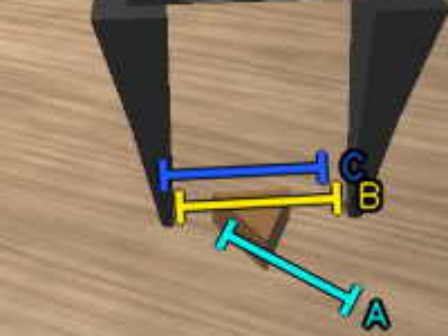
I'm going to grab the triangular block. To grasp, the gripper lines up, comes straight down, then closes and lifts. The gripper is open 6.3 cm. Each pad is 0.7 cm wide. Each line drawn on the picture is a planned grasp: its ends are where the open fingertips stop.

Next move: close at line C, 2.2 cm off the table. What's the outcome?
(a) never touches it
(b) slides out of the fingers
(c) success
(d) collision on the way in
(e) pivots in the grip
a
